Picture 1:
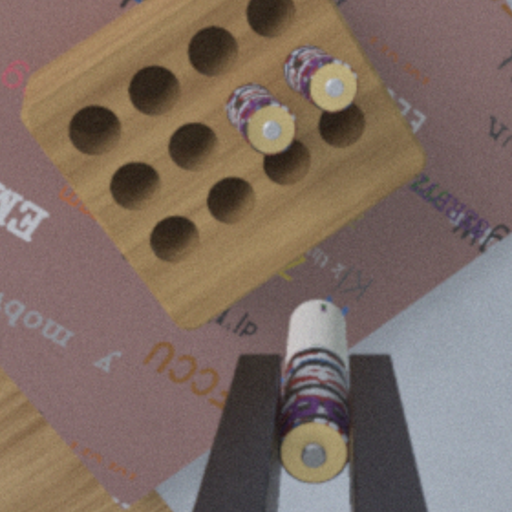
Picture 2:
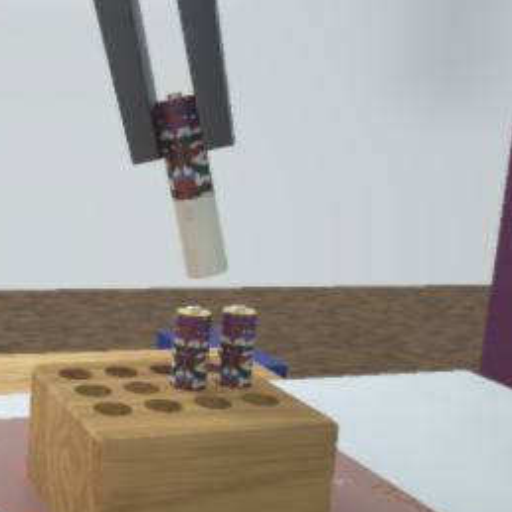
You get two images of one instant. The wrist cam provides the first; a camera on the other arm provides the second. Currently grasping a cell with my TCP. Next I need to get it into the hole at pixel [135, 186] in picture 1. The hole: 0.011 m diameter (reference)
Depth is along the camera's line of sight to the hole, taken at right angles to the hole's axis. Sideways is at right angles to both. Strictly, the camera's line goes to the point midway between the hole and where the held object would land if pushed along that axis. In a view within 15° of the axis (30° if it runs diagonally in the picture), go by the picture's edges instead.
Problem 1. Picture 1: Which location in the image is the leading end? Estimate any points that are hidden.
(317, 325)
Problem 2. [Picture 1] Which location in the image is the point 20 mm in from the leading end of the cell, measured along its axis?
(316, 375)
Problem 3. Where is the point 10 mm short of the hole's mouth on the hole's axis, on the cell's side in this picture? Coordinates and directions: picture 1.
(139, 198)
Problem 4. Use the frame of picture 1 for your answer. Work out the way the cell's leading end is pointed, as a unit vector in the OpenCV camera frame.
[0.00, -0.22, 0.98]
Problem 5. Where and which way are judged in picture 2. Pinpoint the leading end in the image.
(207, 273)
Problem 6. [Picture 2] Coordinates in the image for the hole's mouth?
(93, 390)
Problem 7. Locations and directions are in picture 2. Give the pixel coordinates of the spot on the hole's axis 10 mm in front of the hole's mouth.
(95, 356)
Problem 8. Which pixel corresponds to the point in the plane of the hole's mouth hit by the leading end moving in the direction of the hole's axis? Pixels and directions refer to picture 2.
(194, 427)
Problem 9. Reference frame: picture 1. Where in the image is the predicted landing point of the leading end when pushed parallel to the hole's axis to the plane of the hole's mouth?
(274, 254)
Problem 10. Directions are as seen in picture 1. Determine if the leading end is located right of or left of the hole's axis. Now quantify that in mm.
21 mm right
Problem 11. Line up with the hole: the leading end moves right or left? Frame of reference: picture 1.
Left
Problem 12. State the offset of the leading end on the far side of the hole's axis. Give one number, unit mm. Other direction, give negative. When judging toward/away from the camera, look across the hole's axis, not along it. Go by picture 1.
28
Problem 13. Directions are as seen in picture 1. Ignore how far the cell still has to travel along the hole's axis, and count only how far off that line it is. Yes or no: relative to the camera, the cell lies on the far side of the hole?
Yes
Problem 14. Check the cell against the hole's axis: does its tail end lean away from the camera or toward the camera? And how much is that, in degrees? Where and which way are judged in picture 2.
1° away
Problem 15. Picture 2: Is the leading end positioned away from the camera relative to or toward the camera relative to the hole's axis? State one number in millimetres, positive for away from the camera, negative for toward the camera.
-22
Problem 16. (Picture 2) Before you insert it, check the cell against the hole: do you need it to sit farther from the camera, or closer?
Farther
